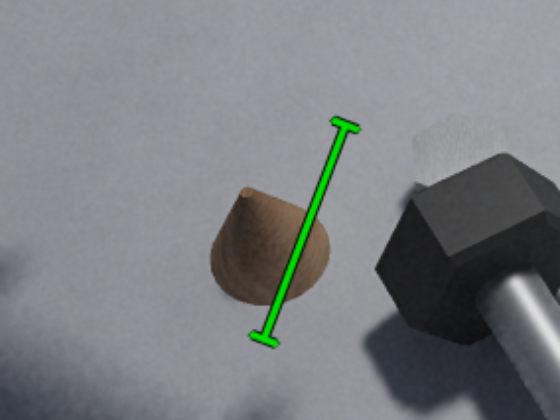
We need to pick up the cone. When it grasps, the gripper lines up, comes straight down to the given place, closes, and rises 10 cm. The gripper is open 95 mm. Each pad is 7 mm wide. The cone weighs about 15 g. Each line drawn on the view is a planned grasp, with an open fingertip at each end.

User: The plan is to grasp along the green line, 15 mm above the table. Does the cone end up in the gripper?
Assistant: No.
